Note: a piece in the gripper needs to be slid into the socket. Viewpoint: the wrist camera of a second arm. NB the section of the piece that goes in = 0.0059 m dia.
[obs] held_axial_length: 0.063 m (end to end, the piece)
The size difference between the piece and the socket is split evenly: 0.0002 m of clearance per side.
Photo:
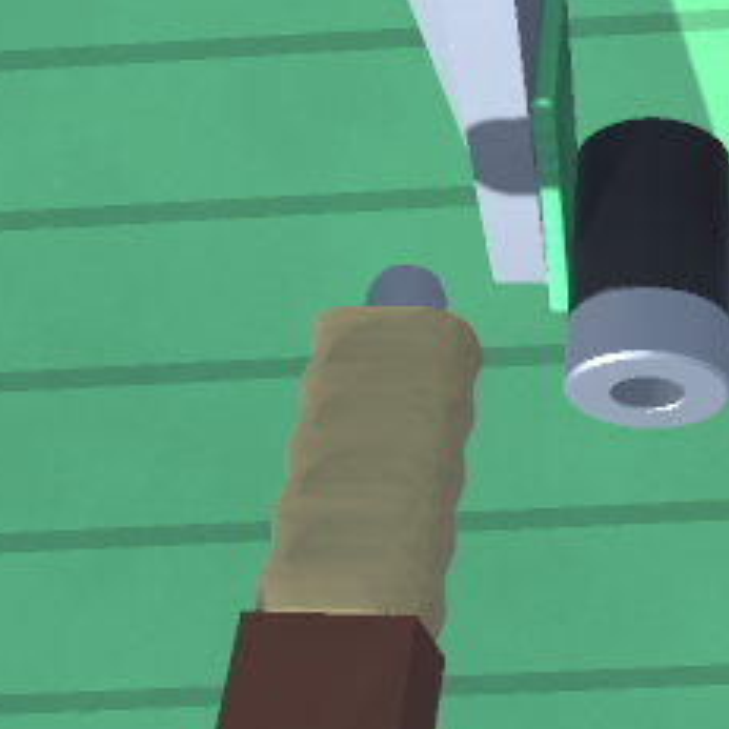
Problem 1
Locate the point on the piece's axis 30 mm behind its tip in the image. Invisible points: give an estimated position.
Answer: [337, 678]
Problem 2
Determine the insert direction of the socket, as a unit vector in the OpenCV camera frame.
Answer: [0.02, -0.84, 0.54]
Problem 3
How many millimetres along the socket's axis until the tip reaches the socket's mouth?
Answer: 0.3 mm
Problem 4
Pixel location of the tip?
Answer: [410, 280]
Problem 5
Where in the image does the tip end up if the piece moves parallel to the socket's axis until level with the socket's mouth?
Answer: [411, 277]
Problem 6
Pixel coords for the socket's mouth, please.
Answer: [647, 394]
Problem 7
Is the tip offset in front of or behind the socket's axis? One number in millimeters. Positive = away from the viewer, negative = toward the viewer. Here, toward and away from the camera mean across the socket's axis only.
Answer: -17.6
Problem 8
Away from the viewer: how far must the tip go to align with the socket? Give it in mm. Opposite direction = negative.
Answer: 17.6
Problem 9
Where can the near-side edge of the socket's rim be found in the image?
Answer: [651, 378]
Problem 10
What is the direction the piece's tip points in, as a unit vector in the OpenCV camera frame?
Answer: [0.07, -0.82, 0.56]
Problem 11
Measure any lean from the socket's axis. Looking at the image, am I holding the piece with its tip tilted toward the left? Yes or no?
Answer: No
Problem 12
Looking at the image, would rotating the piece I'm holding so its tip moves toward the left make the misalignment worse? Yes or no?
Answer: No
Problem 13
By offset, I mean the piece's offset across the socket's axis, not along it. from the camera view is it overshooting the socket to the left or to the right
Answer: to the left
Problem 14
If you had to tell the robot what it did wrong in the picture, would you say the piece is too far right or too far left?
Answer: I'd say it's too far left.
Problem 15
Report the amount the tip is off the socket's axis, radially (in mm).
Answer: 26.1 mm
